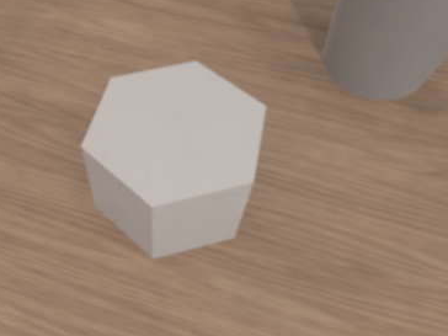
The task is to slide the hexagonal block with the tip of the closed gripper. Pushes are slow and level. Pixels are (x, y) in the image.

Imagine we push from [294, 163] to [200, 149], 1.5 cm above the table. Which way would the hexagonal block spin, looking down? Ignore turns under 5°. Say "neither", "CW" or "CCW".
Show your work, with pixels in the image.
In the image, it goes mostly left.
The center of mass is at [174, 159]. Projected to the push's height, it's at [173, 170].
The push's line passes above the center of mass.
Pushing left, above the center of mass, turns it counterclockwise.
Answer: CCW
